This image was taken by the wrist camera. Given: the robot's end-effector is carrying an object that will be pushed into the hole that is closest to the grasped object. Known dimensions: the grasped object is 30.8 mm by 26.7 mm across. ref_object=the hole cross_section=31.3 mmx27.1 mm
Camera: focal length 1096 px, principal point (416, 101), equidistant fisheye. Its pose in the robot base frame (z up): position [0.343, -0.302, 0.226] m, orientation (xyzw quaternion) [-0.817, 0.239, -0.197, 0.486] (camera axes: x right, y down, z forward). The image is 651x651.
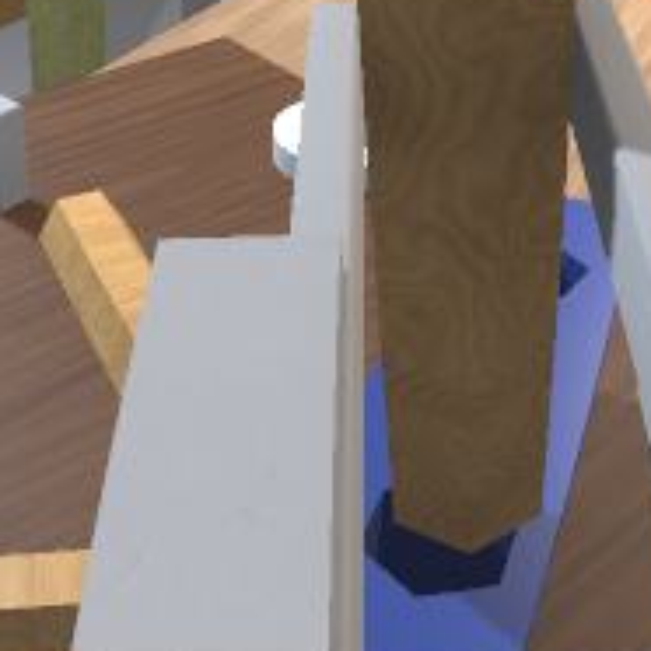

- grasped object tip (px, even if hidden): (465, 490)
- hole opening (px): (439, 536)
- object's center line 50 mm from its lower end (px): (465, 295)
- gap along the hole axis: 8 mm
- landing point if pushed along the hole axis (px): (460, 518)
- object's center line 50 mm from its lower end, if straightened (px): (501, 276)
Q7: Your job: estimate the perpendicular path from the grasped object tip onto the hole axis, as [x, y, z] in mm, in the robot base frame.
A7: [-6.2, -1.7, 0.0]
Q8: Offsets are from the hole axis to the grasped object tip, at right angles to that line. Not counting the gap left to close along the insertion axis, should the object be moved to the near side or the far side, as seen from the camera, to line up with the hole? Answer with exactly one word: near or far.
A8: near
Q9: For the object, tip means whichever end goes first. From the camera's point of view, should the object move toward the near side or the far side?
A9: Toward the near side.
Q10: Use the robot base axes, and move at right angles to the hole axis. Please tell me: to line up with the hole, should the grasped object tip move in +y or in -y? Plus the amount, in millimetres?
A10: -y, 2 mm
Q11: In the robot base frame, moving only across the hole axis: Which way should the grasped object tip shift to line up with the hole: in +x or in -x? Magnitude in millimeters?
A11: -x, 6 mm
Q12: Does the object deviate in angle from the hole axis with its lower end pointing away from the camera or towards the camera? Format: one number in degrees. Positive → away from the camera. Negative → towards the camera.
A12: +7
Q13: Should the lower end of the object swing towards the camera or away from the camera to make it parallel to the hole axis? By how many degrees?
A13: towards, 7 degrees
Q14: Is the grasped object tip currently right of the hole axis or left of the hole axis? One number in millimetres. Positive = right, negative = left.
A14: +3
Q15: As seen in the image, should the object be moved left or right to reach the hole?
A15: Left
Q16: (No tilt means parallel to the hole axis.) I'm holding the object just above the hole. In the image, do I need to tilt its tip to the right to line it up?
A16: No
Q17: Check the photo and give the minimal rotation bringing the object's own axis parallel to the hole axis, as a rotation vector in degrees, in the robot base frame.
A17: [0, 9, 0]
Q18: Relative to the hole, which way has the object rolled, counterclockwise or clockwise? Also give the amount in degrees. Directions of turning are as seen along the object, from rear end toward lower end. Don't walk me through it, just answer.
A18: counterclockwise, 19 degrees
